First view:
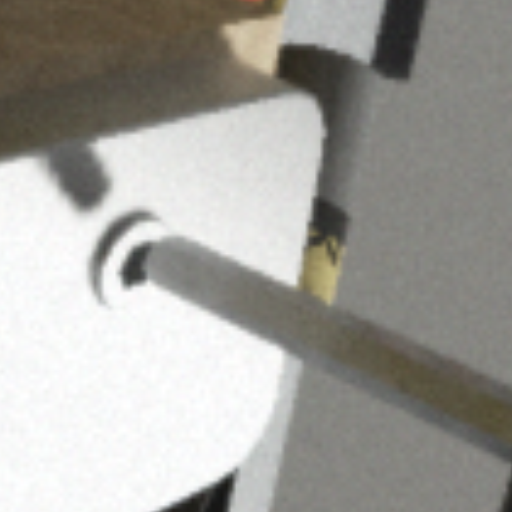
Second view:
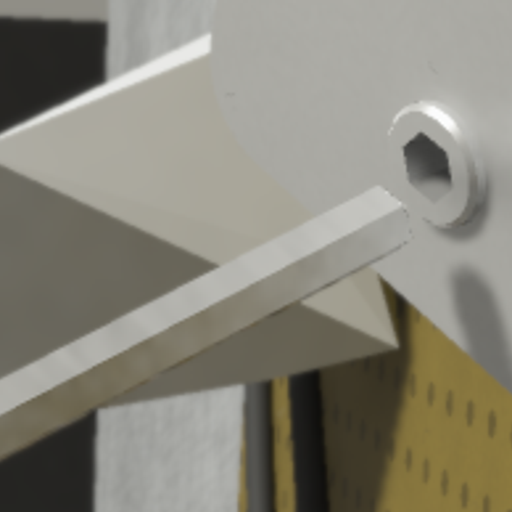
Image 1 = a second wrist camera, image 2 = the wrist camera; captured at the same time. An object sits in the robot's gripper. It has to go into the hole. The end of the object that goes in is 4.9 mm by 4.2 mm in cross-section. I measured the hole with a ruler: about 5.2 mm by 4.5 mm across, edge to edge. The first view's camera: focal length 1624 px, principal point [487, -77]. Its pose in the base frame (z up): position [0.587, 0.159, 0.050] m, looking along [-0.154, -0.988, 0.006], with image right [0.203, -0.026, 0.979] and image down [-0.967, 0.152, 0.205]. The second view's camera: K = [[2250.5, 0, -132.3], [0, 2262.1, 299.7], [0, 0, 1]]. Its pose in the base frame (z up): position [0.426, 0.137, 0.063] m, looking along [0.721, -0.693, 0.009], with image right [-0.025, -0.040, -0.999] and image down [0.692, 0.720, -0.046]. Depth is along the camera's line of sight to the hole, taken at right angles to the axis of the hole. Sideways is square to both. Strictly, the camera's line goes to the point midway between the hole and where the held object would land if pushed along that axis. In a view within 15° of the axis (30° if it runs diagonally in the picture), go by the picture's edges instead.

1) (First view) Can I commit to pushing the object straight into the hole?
No. Tilt the object's rear end 3.0° down in the image and 4.5° away from the camera, pivoting on its leading end. Shift the object 1.5 mm down in the image and 2.0 mm away from the camera. Then guide it straight in.
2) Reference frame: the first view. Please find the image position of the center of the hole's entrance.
[137, 265]
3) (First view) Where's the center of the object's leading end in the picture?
[162, 258]
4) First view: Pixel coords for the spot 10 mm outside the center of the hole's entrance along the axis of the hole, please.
[219, 312]
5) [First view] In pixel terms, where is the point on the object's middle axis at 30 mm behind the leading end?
[433, 387]
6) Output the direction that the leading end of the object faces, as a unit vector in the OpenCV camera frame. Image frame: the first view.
[-0.80, -0.21, 0.57]
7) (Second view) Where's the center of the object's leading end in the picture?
[390, 216]
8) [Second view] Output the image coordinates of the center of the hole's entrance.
[427, 167]
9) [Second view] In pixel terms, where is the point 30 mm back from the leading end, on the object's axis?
[30, 404]
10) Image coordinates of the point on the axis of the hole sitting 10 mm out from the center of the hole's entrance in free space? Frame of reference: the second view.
[312, 213]
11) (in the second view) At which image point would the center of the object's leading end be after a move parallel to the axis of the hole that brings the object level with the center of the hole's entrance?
[428, 201]
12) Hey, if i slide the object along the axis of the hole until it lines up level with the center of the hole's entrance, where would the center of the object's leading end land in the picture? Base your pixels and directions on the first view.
[135, 242]
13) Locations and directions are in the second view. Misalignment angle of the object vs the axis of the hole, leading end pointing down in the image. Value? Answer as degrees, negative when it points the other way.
-4.8
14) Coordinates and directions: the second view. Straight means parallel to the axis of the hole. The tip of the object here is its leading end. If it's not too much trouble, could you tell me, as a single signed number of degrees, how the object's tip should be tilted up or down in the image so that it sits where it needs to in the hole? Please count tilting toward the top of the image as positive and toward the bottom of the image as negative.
-4.8°
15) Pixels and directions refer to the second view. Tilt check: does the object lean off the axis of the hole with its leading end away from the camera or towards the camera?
Towards
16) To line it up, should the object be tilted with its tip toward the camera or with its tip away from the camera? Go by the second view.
Tilt it 2.5° with its tip away from the camera.
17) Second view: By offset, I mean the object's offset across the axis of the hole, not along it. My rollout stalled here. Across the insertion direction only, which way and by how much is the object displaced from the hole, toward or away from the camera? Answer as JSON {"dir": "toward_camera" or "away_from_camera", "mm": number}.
{"dir": "away_from_camera", "mm": 1.3}
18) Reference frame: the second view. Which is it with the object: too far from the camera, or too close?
Too far from the camera, 1.3 mm.
